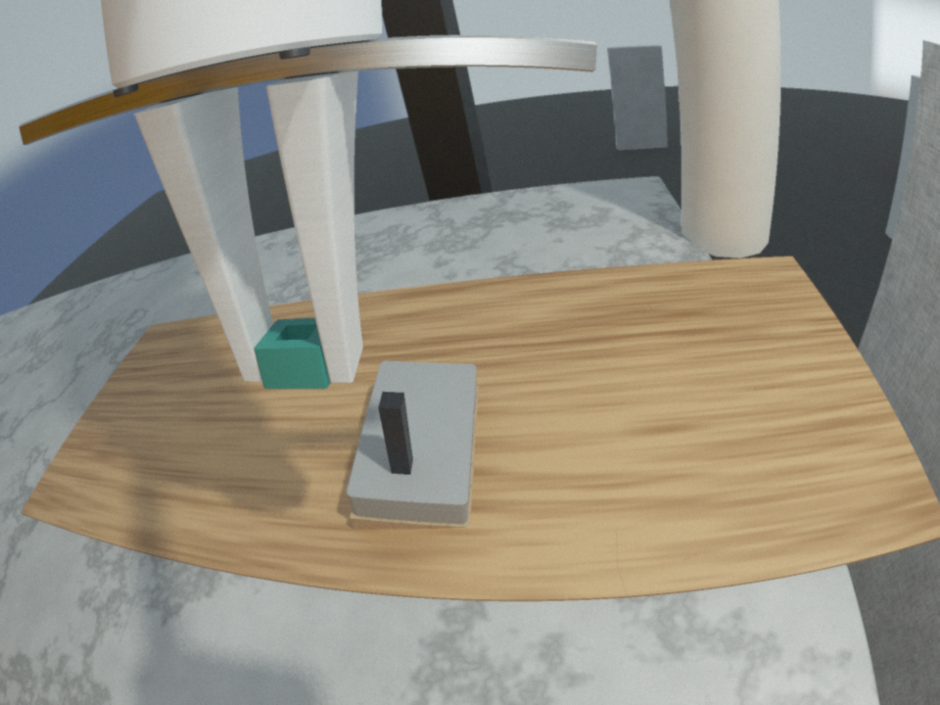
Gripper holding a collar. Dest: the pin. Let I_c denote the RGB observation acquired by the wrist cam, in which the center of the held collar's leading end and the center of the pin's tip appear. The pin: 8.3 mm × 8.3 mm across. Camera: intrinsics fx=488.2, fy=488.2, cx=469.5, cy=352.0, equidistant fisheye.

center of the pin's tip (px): [391, 399]
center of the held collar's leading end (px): [304, 371]
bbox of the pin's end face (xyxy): [378, 391, 404, 409]
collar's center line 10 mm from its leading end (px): [298, 338]
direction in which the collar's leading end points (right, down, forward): [0.03, 0.89, 0.46]
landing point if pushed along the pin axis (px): [334, 463]
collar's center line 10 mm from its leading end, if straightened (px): [296, 343]

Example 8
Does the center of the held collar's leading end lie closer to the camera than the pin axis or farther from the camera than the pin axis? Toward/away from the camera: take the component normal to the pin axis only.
closer

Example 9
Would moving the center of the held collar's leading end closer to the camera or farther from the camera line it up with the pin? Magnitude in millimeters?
farther, 22.7 mm

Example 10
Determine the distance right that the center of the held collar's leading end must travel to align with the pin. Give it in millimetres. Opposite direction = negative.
24.4

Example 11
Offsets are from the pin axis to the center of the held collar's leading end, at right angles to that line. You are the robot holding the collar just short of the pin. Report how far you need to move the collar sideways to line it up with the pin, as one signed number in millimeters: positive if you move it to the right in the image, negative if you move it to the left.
+24.4 mm

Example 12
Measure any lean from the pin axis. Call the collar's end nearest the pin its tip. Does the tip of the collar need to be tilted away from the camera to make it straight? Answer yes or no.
yes

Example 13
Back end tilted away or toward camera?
away

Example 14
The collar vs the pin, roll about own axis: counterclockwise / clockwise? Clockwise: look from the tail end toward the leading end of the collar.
counterclockwise

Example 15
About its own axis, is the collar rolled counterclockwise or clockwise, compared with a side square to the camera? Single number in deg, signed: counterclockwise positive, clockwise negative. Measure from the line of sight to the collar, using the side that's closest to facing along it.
-23
